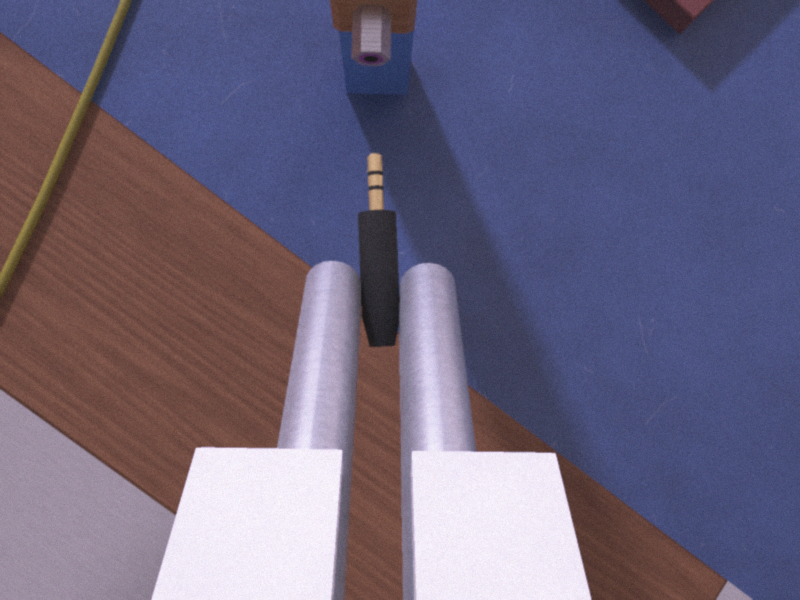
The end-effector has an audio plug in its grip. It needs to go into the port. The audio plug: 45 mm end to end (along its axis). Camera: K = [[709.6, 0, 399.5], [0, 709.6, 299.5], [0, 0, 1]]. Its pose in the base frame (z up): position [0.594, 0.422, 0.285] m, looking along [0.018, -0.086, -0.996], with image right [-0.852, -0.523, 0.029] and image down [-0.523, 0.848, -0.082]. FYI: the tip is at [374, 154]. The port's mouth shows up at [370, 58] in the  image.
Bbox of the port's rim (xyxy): [363, 55, 378, 62]
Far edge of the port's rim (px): [370, 62]
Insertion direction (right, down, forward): [0.02, -1.00, 0.08]
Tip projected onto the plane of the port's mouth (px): [376, 48]

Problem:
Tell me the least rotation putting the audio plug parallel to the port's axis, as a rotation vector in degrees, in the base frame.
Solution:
[0, 0, -4]

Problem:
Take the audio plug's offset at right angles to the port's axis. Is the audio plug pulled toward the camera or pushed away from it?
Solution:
pulled

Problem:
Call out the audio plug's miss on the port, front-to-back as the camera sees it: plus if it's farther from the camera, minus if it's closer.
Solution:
-6 mm

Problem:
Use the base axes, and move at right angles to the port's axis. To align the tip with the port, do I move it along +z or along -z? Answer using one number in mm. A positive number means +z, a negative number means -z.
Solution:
-6

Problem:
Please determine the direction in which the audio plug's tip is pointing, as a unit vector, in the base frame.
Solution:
[0.56, -0.83, 0.00]
